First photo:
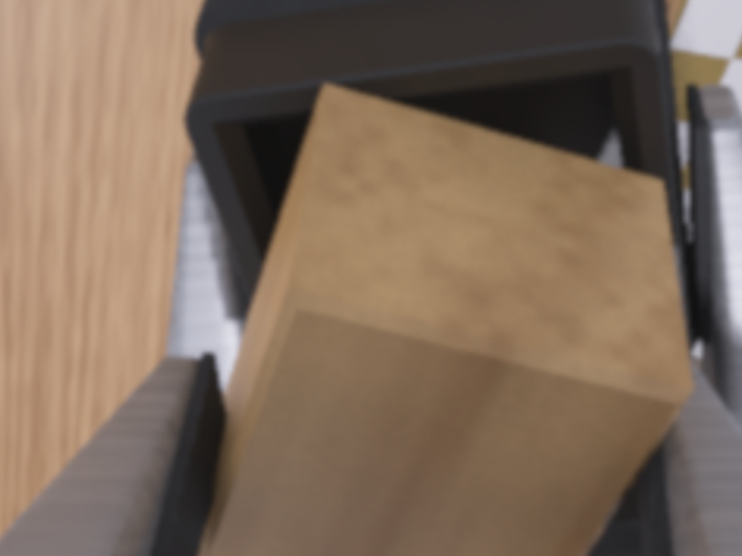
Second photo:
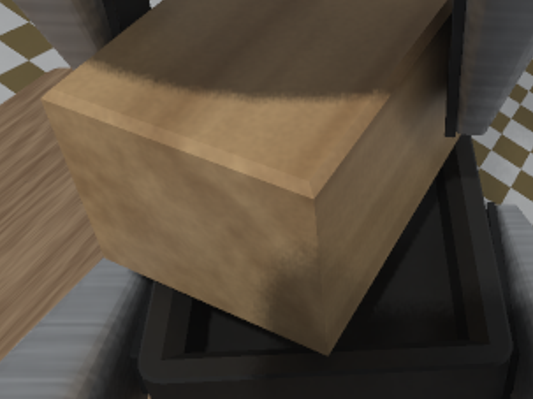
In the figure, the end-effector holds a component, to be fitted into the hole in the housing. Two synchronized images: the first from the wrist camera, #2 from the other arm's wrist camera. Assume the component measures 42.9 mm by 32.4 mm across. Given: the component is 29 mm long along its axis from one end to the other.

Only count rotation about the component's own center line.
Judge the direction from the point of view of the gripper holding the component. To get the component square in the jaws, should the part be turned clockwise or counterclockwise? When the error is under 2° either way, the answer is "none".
Counterclockwise
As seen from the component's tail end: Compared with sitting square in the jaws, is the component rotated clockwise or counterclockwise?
Clockwise
